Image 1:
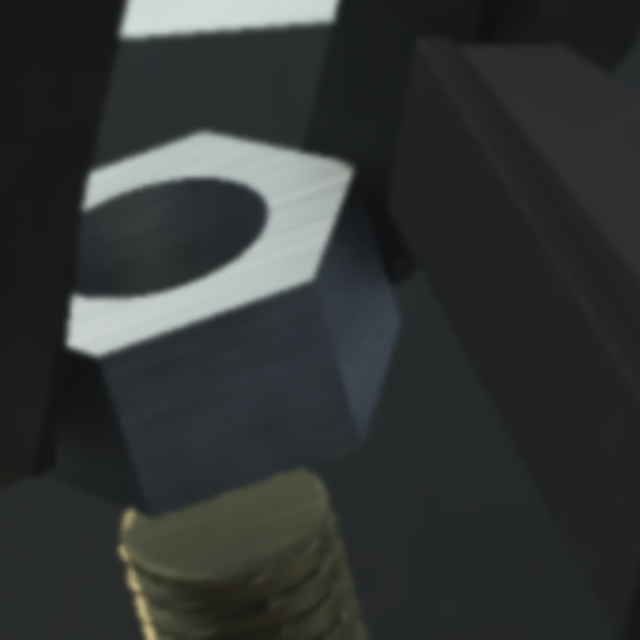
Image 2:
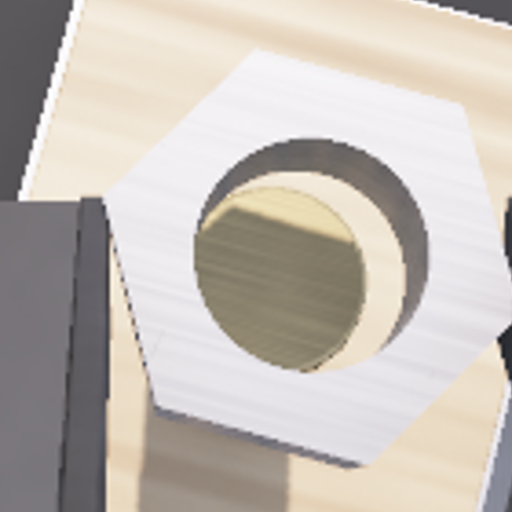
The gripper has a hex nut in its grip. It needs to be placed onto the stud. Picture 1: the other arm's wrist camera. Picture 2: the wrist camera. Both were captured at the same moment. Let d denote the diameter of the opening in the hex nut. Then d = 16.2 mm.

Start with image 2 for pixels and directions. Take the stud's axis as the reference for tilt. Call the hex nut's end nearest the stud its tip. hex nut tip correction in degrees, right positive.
-2.2
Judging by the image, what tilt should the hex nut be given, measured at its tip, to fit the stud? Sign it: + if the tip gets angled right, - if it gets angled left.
-2.2°
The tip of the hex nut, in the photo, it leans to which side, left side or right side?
right
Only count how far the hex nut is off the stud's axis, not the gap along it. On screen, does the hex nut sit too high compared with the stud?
No
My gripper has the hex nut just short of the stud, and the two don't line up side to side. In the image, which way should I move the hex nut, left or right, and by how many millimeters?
Left, 0.7 mm
